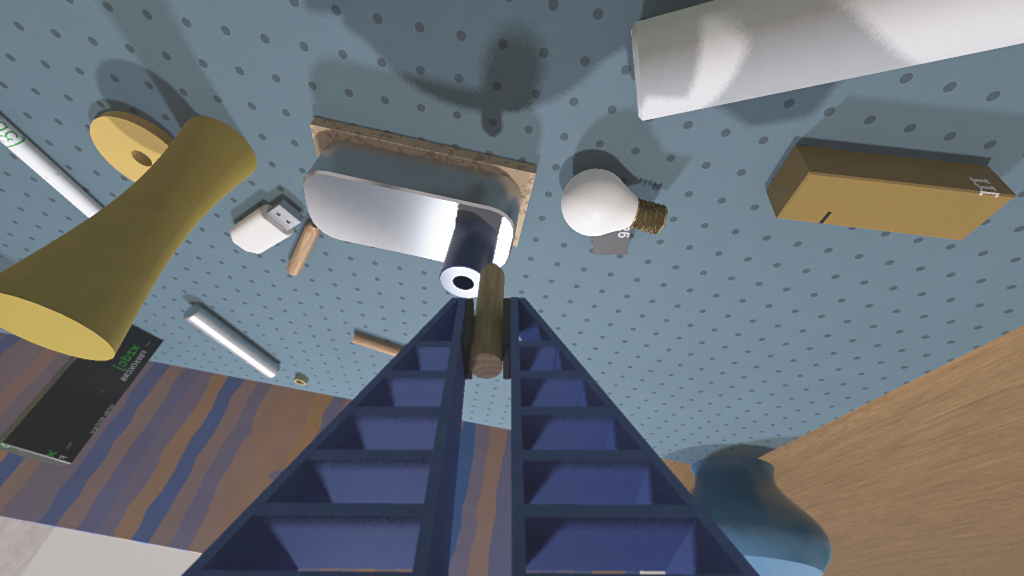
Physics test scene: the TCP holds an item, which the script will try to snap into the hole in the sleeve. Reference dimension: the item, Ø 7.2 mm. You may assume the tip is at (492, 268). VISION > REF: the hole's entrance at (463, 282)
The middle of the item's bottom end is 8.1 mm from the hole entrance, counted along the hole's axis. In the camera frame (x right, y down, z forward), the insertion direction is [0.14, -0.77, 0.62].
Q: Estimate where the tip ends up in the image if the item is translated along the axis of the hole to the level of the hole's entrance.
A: (496, 250)

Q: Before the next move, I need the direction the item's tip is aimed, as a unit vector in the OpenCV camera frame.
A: [0.02, -0.52, 0.85]

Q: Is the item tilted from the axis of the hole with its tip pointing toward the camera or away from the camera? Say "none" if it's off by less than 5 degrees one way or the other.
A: Away

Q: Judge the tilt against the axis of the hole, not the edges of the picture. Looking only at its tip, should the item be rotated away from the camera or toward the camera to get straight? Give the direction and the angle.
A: Toward the camera, 21°

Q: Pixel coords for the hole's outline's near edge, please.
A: (464, 276)

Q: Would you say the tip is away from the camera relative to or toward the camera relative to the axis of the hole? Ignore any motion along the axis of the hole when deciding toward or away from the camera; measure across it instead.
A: Toward

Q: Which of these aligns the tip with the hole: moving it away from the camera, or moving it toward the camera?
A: Away

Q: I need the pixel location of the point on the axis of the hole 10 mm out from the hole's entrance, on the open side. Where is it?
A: (457, 305)

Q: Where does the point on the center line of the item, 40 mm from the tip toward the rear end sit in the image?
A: (486, 351)

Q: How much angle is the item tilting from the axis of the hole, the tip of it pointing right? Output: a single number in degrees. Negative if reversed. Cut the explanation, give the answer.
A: -3

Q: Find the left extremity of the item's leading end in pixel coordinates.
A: (486, 267)
